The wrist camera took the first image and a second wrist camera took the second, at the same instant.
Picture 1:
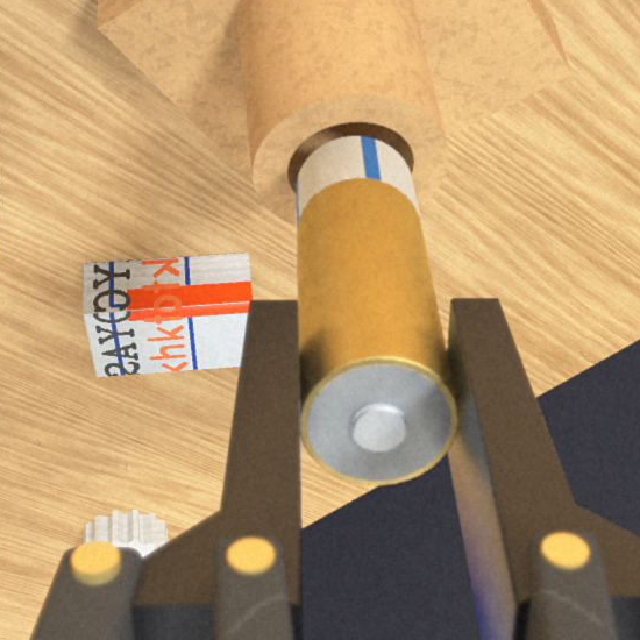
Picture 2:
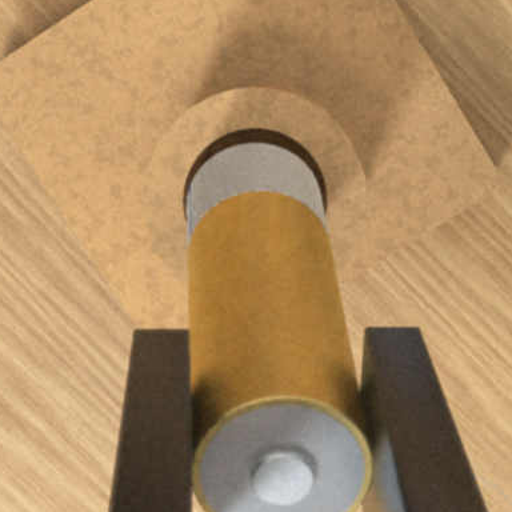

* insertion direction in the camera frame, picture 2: [0.05, -0.18, 0.98]
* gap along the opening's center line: 5.2 mm
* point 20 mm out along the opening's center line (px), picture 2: [250, 213]
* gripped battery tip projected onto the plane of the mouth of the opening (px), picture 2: [255, 201]
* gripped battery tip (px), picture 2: [253, 204]
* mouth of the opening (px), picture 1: [350, 168]
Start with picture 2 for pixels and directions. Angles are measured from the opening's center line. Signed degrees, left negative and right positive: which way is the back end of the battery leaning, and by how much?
+4.6°
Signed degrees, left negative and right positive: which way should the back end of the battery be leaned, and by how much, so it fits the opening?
-4.6°
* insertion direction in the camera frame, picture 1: [-0.11, -0.78, 0.61]
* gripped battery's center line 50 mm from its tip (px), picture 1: [370, 341]
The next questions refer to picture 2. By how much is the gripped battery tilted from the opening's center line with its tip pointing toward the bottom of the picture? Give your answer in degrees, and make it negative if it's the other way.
-20.7
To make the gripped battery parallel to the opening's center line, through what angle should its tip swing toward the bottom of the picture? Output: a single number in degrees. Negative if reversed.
20.7
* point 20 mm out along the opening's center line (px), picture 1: [364, 252]
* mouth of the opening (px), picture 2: [255, 201]
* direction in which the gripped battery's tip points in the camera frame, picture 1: [-0.04, -0.52, 0.85]
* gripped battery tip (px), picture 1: [354, 189]
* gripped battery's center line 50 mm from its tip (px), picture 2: [272, 378]
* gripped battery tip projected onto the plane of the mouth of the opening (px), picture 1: [350, 168]
